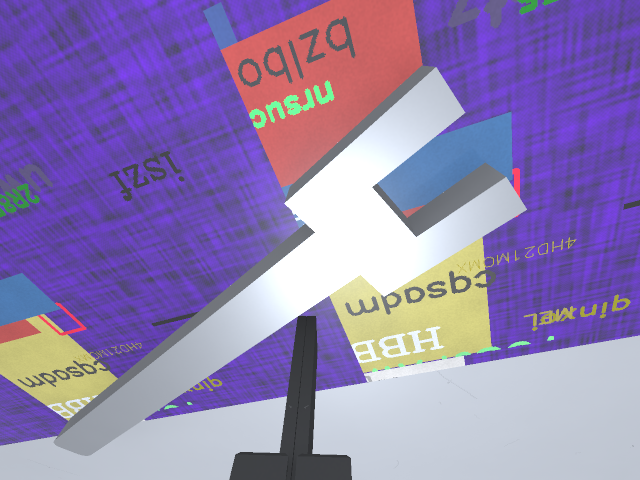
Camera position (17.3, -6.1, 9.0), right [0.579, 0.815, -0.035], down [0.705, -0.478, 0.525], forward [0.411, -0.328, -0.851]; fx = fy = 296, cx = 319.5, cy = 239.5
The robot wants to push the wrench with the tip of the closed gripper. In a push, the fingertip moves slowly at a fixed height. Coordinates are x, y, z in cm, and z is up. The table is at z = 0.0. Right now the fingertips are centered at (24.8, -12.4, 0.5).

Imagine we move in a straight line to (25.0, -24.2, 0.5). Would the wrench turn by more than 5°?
No

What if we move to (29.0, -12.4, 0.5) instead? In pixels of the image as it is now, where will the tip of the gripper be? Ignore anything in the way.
(360, 383)

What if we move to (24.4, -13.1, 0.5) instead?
(288, 334)

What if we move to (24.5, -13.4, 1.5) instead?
(282, 358)

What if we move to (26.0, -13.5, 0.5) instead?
(305, 357)

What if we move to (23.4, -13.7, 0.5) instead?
(261, 325)
